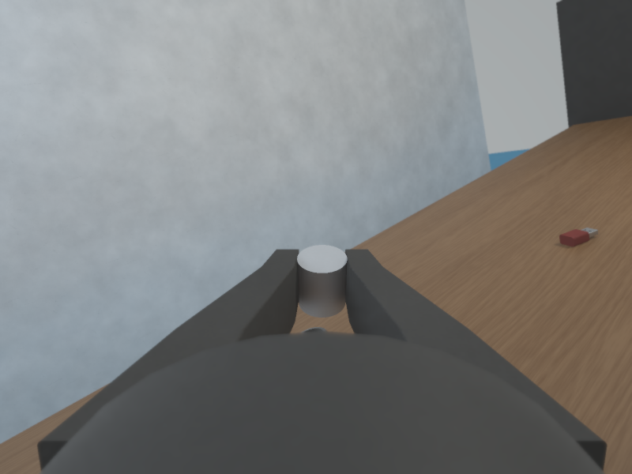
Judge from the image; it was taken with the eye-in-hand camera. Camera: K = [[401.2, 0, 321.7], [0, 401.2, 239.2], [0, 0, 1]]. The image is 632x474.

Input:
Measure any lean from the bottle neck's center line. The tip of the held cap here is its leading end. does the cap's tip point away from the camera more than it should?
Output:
yes

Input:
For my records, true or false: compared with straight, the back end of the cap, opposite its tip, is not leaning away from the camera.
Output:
True

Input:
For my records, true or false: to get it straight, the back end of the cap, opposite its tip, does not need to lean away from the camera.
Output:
False

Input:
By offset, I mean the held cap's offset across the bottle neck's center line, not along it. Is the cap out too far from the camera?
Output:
Yes

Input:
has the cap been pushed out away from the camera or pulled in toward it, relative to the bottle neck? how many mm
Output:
pushed out away from the camera, 3.1 mm

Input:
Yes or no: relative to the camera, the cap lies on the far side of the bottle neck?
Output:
Yes

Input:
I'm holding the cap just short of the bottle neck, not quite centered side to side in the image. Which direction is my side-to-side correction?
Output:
Leftward.

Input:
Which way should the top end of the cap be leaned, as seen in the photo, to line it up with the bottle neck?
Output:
Left
